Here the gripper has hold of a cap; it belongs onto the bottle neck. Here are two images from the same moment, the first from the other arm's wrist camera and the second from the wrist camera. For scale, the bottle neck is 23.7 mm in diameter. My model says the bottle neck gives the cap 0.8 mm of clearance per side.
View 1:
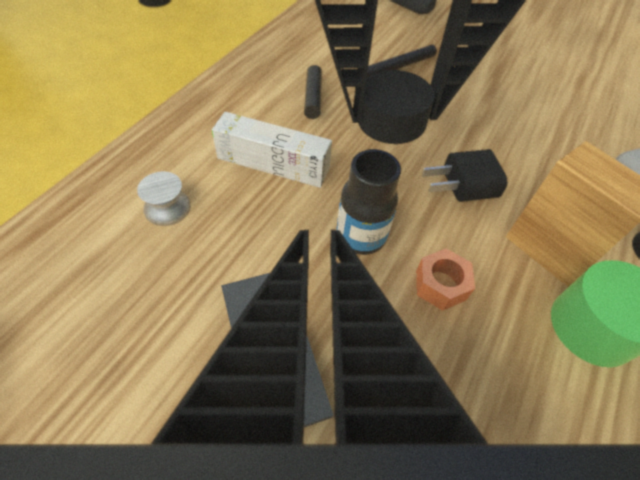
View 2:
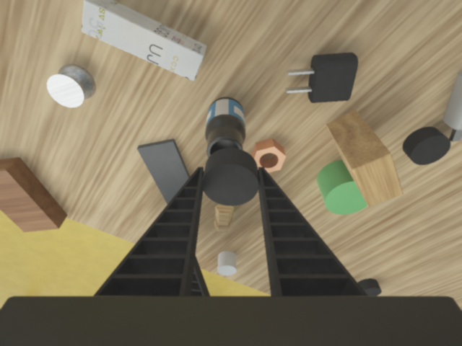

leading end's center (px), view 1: (392, 120)
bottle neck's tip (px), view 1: (376, 166)
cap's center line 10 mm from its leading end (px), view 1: (395, 101)
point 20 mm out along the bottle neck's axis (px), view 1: (383, 132)
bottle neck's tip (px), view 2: (224, 152)
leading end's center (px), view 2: (231, 169)
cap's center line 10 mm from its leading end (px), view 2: (230, 180)
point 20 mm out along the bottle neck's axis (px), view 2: (224, 172)
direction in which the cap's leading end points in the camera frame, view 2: [0.05, -0.64, 0.77]
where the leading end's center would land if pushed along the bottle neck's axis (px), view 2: (231, 146)
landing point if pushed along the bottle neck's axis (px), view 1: (383, 158)
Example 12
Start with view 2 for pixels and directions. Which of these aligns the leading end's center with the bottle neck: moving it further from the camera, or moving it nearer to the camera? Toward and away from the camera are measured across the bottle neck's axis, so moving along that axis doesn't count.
further
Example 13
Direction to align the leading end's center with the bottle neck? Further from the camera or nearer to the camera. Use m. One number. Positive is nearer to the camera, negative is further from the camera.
-0.005
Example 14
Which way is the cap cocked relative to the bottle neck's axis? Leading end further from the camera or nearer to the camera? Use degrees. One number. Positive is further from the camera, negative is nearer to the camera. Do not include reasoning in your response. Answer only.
0
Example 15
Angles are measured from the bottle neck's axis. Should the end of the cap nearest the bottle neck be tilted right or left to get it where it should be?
left
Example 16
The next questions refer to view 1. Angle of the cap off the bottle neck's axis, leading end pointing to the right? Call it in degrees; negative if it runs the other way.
2
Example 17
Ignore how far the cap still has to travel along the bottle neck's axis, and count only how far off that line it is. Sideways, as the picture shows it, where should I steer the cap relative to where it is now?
Further left
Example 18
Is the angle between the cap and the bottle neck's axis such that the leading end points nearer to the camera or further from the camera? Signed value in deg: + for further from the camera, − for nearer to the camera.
1
